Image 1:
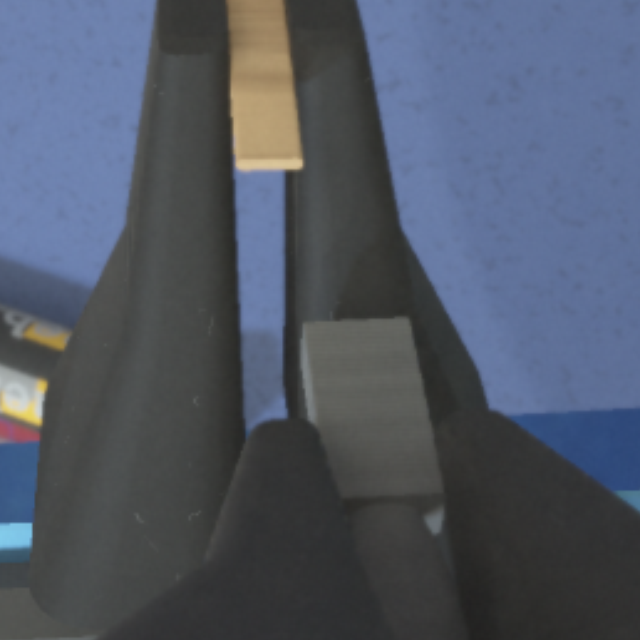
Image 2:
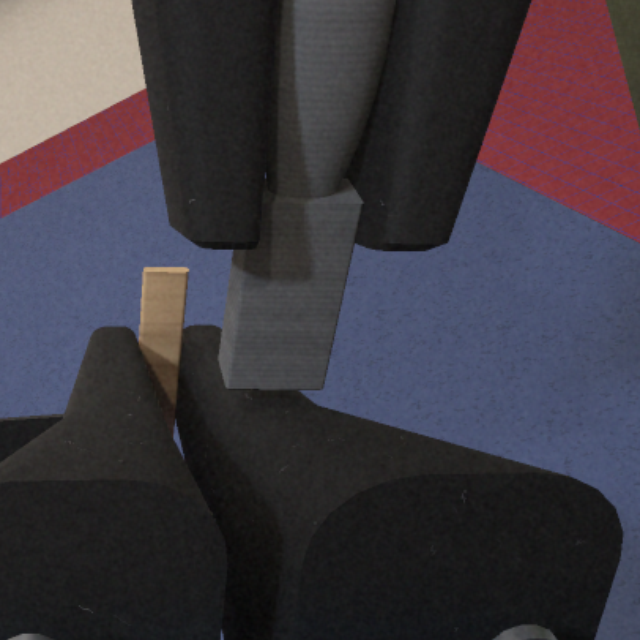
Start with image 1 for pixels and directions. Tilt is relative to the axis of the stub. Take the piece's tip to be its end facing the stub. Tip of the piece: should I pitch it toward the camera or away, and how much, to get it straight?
Toward, 2°

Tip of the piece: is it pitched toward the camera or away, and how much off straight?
Away, 2°

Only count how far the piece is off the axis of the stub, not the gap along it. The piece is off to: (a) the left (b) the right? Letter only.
b

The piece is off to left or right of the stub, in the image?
Right

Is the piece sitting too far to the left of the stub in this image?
No

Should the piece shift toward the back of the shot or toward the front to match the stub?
Toward the front

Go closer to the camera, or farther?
Closer.

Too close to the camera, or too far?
Too far.
